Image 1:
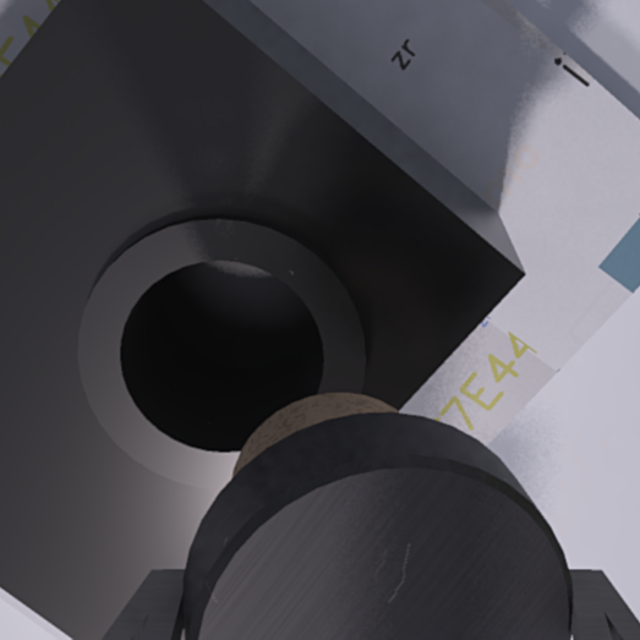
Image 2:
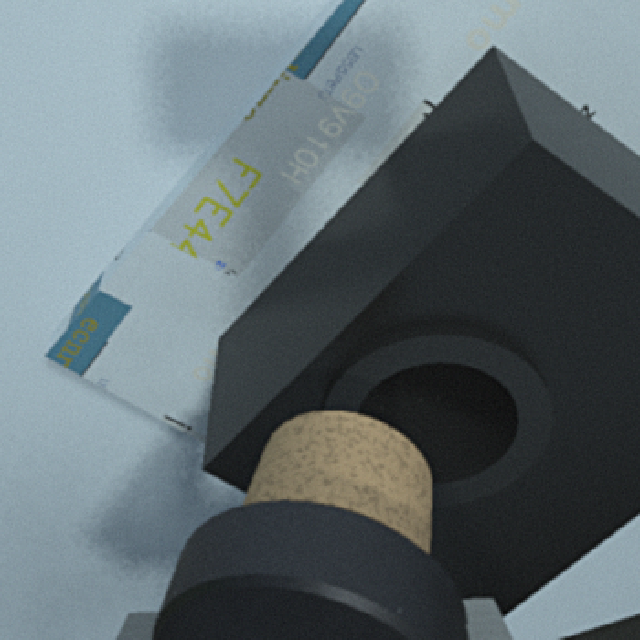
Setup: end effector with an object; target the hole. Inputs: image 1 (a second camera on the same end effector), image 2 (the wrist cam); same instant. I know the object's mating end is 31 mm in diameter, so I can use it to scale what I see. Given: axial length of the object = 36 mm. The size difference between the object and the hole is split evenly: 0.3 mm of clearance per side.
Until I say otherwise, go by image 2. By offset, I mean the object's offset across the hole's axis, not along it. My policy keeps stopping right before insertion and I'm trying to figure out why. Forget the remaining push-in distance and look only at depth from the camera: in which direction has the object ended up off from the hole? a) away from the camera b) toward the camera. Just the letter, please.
b

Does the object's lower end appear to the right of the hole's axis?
No

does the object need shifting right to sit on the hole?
yes
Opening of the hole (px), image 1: (222, 358)
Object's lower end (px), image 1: (332, 488)
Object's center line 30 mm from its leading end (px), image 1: (376, 610)
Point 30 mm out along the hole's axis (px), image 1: (192, 443)
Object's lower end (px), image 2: (346, 474)
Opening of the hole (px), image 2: (436, 425)
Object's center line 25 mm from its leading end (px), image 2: (317, 611)
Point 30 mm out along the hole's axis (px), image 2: (458, 563)
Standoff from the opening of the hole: 21.0 mm
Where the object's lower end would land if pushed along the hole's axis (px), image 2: (342, 385)
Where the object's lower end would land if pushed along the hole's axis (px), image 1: (337, 425)

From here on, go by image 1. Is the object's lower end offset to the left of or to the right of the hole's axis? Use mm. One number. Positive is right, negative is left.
19.6

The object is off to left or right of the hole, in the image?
Right
